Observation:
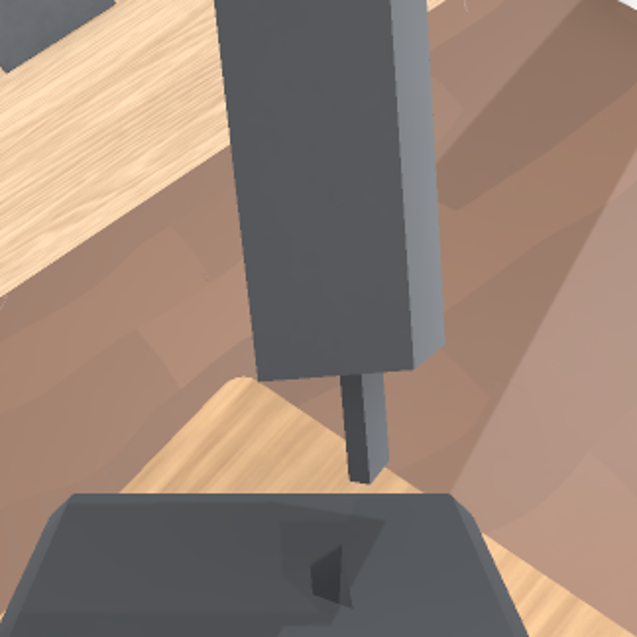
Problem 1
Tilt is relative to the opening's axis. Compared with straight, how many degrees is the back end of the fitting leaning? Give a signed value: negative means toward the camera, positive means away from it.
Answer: +12°

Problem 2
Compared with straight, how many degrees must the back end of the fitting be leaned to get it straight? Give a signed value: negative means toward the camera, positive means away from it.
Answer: -12°

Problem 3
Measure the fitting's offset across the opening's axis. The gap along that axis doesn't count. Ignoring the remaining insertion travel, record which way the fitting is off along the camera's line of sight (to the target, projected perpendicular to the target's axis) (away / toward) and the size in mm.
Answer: Away, 3.9 mm

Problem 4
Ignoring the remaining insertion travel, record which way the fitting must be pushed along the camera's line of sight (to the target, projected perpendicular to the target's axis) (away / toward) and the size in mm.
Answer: Toward, 3.9 mm

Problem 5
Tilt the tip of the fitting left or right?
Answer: Left

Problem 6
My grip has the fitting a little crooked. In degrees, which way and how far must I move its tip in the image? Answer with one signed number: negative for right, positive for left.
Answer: 8°

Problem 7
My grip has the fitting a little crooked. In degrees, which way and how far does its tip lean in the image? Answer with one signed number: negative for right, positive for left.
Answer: -8°

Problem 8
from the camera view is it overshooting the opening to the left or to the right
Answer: to the right

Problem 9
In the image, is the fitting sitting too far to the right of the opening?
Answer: Yes
